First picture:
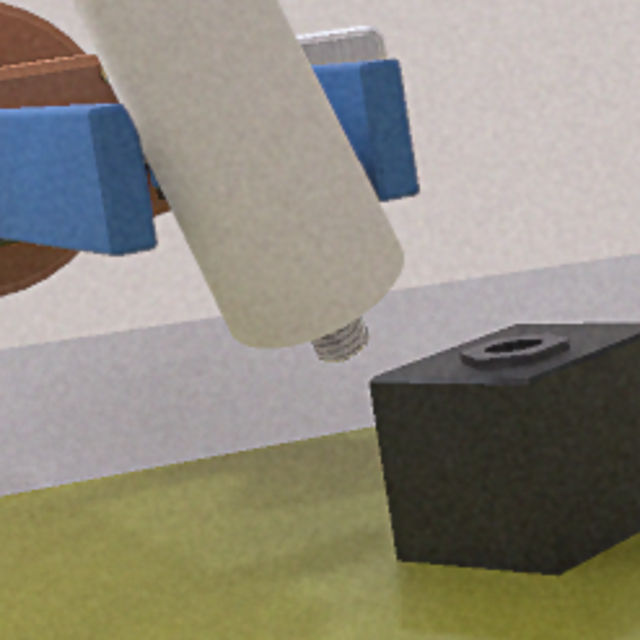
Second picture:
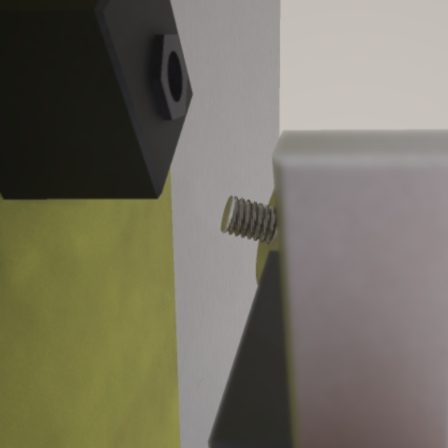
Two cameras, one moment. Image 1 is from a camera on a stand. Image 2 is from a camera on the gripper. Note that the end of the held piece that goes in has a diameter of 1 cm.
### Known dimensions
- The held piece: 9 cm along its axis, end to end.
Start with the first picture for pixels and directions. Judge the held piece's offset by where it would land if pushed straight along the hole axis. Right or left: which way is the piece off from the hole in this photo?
It's off to the left.

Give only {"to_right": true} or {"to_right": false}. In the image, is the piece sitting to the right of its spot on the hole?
{"to_right": false}

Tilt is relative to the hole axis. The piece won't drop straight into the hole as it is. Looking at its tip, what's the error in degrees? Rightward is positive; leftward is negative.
+14°

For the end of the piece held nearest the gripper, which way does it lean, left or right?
left

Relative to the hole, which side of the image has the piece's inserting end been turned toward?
Right

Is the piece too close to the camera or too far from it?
Too close

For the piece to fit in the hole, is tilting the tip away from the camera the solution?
No

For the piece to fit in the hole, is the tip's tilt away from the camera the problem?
Yes
